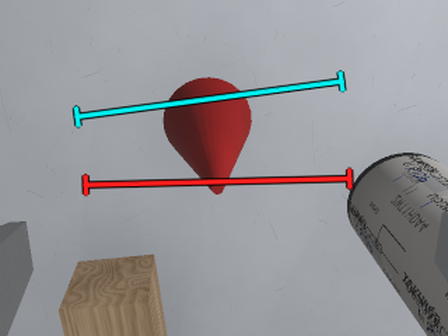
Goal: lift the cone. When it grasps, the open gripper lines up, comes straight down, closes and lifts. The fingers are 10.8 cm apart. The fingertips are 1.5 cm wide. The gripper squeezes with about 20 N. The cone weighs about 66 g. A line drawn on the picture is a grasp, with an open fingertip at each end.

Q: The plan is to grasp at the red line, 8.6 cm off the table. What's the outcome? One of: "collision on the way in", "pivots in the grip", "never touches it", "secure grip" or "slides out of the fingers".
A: secure grip
